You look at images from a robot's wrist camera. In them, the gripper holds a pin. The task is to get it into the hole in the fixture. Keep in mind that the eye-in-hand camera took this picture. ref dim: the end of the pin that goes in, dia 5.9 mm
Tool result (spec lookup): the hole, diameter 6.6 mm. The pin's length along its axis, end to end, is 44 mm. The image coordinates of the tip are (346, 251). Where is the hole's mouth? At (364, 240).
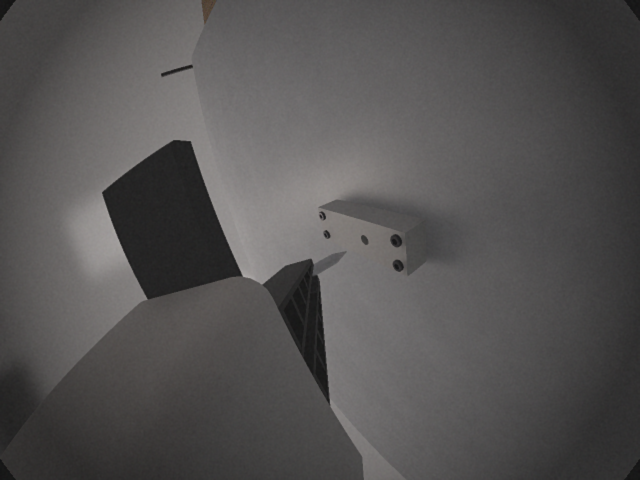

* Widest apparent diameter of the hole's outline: 11 px
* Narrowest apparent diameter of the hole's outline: 6 px
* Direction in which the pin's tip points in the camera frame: [0.80, -0.42, 0.43]
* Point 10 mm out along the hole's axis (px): (352, 247)
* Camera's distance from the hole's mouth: 14.4 cm
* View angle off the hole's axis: 57°
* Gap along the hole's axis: 14.8 mm
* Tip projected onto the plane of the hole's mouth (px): (365, 240)

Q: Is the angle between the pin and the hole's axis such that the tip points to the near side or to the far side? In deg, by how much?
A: 1° to the far side

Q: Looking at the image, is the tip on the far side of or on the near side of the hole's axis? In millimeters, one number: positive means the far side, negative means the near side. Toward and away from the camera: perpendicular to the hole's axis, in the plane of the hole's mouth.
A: -0.3

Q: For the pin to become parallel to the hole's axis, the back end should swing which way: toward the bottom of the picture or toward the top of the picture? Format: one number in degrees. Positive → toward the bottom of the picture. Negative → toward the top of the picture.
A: -1
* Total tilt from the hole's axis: 2°
